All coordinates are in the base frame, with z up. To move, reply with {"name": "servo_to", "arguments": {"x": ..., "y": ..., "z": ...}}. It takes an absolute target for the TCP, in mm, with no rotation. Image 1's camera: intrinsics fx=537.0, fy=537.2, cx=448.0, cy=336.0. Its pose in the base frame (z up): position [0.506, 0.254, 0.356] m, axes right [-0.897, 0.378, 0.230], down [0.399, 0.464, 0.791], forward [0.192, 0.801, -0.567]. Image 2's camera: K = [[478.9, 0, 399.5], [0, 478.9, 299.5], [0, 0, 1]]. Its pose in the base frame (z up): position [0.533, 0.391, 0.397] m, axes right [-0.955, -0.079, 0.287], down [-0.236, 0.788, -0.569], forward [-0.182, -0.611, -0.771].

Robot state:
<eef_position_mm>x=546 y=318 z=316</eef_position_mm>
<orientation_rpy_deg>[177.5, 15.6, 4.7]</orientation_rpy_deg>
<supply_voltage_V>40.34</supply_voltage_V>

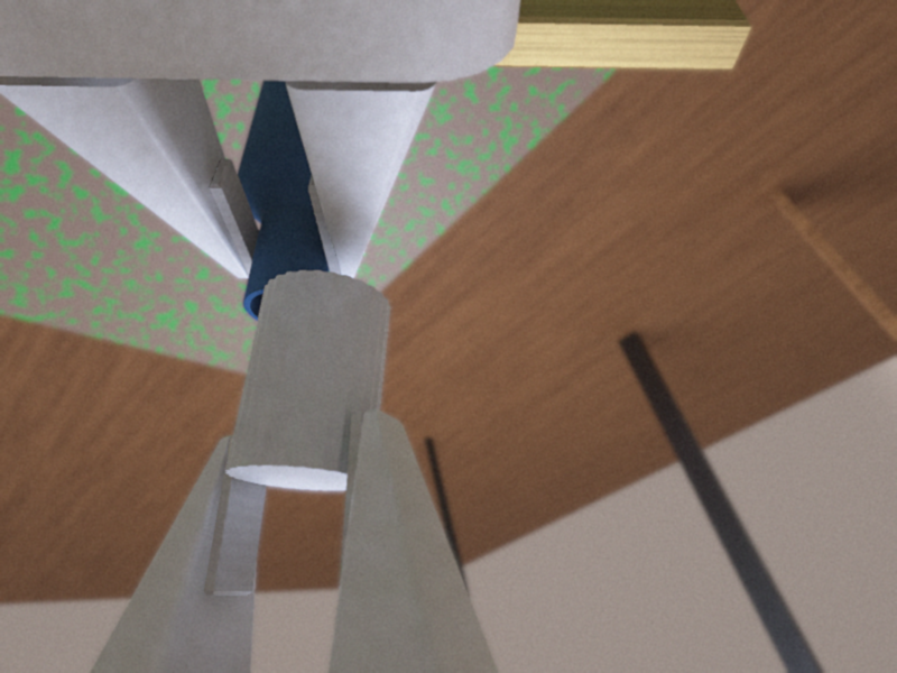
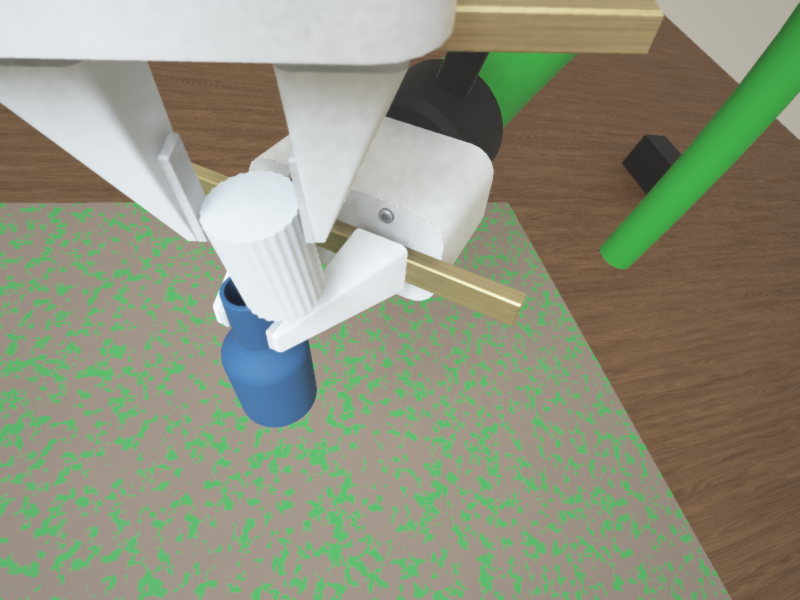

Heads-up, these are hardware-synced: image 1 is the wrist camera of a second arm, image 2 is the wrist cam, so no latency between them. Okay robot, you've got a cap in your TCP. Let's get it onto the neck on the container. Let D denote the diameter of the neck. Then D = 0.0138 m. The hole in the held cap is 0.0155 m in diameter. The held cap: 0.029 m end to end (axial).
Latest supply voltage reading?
40.34 V

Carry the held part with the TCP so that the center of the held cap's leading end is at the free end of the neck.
{"name": "servo_to", "arguments": {"x": 555, "y": 319, "z": 312}}
